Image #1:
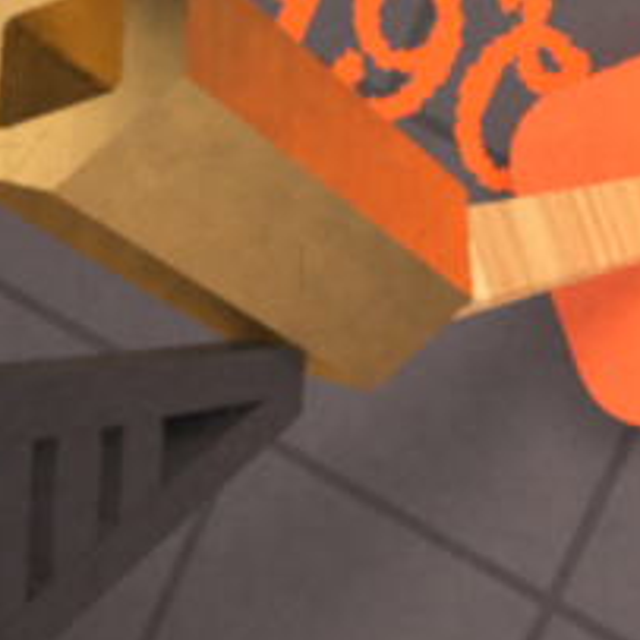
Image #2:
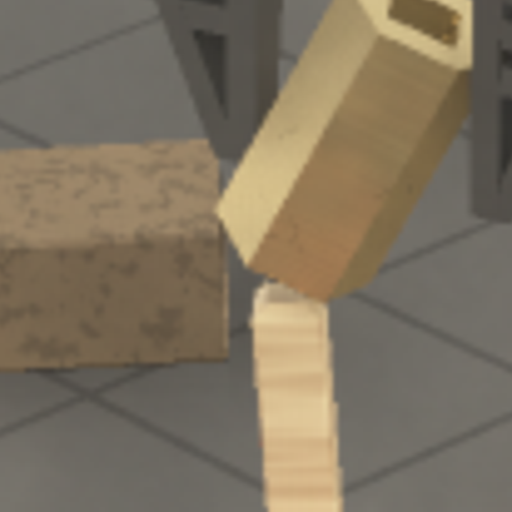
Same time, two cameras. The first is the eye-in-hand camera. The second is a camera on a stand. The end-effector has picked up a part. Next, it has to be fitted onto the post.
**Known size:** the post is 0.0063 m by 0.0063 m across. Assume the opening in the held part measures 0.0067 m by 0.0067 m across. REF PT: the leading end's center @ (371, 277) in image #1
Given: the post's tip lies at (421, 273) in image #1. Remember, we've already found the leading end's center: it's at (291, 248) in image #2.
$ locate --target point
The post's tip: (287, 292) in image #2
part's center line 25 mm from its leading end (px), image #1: (93, 76)
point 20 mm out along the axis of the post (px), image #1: (231, 318)
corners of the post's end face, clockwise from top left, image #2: (260, 280), (317, 279), (315, 305), (257, 306)
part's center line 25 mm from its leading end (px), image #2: (413, 35)
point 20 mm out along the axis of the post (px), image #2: (271, 90)
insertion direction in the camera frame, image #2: [0.11, 0.95, 0.29]
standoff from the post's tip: 3.8 mm
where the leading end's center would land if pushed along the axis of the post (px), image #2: (294, 287)
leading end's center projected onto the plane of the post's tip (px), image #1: (403, 270)
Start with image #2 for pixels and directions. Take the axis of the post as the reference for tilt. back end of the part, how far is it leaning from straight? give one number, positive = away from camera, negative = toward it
-8°
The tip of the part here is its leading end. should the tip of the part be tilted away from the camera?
no
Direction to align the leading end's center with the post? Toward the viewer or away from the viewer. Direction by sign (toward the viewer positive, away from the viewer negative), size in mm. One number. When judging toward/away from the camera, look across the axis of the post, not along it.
1.0
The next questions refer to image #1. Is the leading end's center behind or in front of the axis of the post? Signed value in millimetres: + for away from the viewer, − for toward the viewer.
1.2
